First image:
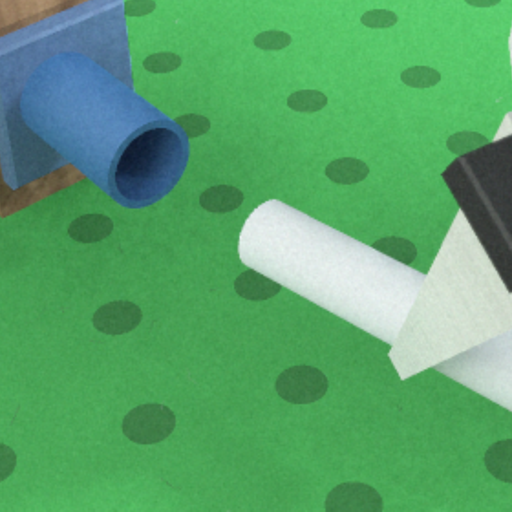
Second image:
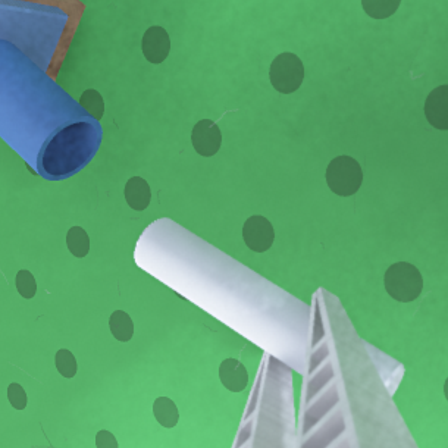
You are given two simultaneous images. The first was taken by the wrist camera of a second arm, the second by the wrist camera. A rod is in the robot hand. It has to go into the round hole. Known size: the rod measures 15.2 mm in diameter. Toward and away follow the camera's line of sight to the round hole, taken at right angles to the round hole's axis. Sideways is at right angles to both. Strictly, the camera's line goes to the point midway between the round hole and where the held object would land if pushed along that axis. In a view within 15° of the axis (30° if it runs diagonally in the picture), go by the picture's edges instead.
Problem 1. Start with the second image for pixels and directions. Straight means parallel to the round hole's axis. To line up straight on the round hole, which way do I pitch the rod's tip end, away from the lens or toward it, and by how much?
Toward the lens, 6°
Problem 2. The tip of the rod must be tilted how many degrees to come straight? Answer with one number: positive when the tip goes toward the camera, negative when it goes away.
+6°
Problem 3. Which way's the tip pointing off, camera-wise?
Away from the camera.
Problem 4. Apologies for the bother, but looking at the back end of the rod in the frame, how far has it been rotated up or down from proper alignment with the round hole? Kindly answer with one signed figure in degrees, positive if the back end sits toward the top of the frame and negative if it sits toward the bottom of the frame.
+9°
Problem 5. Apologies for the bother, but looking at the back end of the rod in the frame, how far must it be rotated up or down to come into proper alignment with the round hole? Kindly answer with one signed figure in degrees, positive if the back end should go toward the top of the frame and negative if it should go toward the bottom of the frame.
-9°
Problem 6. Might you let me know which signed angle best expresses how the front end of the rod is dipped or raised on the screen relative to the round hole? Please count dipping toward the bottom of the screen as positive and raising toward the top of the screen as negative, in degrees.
+9°
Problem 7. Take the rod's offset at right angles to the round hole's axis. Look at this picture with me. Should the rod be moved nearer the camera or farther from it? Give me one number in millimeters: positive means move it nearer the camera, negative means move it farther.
-5 mm
